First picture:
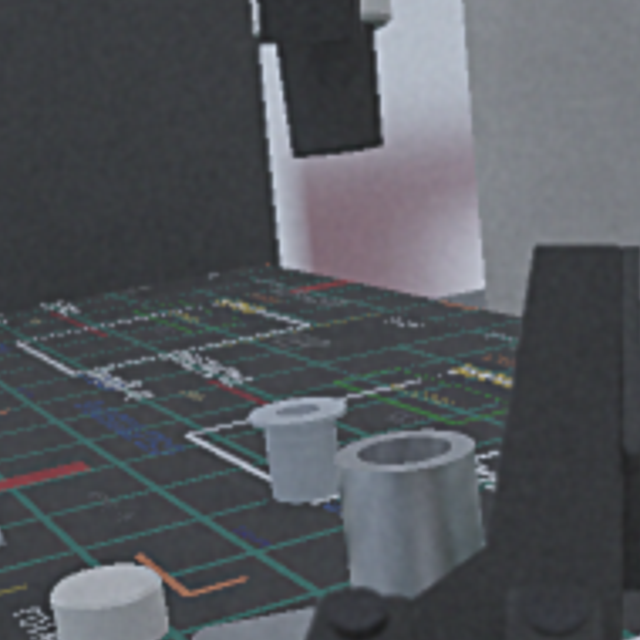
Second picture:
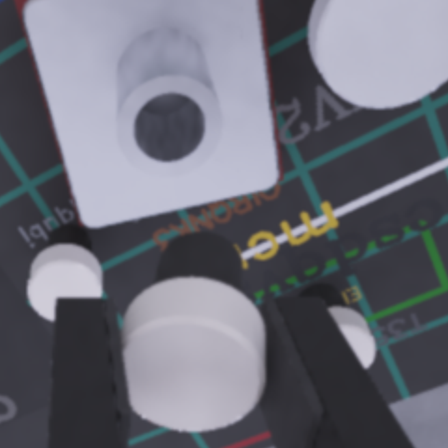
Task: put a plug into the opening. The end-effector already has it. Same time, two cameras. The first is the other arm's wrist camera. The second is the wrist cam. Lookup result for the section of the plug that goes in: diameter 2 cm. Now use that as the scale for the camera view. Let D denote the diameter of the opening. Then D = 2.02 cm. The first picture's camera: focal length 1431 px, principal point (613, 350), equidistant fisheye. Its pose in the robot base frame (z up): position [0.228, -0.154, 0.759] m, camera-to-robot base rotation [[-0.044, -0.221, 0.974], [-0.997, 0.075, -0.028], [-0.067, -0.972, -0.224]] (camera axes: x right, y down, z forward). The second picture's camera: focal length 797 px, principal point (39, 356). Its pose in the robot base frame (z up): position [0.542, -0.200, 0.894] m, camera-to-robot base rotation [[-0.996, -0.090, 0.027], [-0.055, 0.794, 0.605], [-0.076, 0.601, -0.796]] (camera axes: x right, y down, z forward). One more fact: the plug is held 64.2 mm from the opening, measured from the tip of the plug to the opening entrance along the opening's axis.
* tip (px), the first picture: (337, 151)
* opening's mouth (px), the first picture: (404, 450)
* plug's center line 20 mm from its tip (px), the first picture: (326, 52)
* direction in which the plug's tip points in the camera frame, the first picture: [0.12, 0.99, 0.08]
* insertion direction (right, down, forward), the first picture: [0.07, 0.97, 0.22]
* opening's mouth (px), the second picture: (169, 128)
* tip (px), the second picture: (200, 268)
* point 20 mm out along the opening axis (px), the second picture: (173, 157)
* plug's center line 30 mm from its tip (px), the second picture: (190, 351)
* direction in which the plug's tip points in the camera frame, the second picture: [0.22, -0.62, 0.75]
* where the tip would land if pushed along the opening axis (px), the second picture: (181, 153)
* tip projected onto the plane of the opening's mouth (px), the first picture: (369, 458)
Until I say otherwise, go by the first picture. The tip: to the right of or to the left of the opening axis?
left
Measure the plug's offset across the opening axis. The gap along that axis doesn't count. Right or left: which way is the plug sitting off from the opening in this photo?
left
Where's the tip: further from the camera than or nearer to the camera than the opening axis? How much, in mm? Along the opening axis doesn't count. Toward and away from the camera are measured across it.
nearer, 3.6 mm
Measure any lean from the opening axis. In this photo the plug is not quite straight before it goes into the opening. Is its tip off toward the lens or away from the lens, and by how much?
Toward the lens, 8°
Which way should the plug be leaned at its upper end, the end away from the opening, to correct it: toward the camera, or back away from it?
Toward the camera
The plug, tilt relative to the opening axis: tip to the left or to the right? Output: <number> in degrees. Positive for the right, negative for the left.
+2
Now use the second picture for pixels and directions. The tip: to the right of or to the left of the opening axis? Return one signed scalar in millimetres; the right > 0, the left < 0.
+2.3
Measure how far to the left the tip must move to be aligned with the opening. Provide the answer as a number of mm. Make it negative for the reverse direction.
+2.3
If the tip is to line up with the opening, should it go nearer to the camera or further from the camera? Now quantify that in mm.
nearer, 8.0 mm
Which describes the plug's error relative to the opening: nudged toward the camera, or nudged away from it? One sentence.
It's nudged away from the camera.
